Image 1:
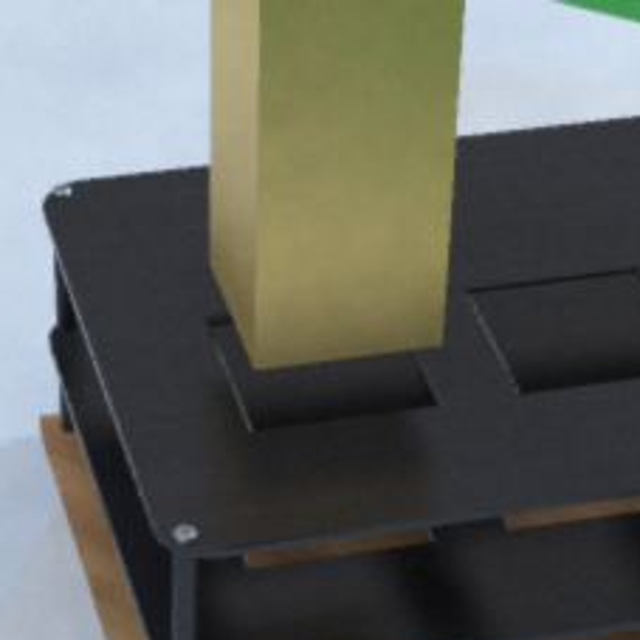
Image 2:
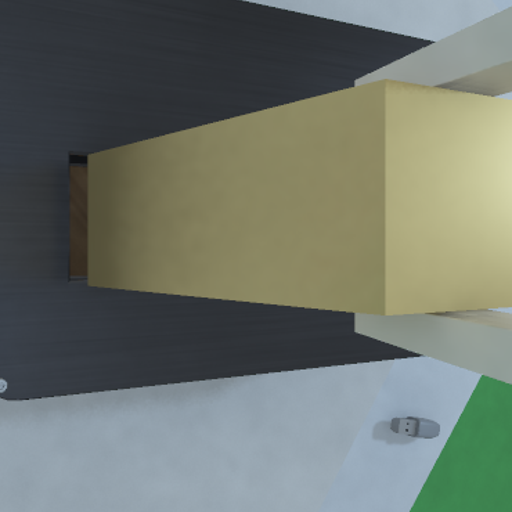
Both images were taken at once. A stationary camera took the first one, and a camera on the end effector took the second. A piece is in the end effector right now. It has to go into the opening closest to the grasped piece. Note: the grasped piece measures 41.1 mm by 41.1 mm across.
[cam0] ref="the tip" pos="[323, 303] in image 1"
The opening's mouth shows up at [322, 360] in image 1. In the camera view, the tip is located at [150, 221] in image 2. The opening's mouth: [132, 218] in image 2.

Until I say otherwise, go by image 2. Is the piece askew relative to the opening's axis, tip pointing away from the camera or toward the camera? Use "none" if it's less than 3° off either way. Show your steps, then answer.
Tip at [150, 221]
50 mm back along its center line: [223, 217]
If it were straight, that would be at [223, 217]
The difference has a component of 0.0 px toward the camera
At about 3.17 px/mm, that's 0.0 / 3.17 = 0.0 mm
Its rear end leans asin(0.0 / 50) = 0° that way
=> none
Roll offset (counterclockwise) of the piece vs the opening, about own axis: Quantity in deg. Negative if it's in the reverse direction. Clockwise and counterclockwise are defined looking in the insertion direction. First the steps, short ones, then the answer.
Across its tip, its midline runs from [150, 284] to [150, 159]
Matched to the opening, that would run from [150, 284] to [150, 159]
So it's rolled about 0°
=> 0
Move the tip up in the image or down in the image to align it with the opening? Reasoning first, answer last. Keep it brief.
Tip at [150, 221], opening at [132, 218]
Gap along the axis ≈ 16.2 mm
Pushed straight in, it lands at [130, 222]
Its miss has a component of 4.1 px down in the image
Scale that way ≈ 2.9 px/mm
Offset = 4.1 / 2.9 = 1.4 mm
=> Up
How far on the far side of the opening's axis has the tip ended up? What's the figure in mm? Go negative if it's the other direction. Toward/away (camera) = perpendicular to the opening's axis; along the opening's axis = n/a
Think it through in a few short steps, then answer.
Image 2: tip at [150, 221], opening at [132, 218]
Image 1: tip at [323, 303], opening at [322, 360]
Let g be the gap along the axis, d the offset away from image 2's camera, and s the offset downward in image 2
s ≈ 1.4 mm
In image 2 it looks 5.6 mm out along the axis: 0.38 g + 0.92 d - 0.01 s = 5.6
In image 1 it looks 12.3 mm out along the axis: 0.81 g + 0.21 d - 0.55 s = 12.3
Solving: g = 16.3 mm, d = -0.6 mm
=> -0.6
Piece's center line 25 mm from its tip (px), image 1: [327, 204]
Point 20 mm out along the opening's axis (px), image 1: [324, 284]
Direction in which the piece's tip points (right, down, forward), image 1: [-0.04, 0.74, 0.67]
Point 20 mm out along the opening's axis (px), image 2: [156, 216]
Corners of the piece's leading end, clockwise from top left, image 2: [87, 154], [206, 163], [206, 282], [87, 285]
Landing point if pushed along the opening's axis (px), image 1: [321, 364]
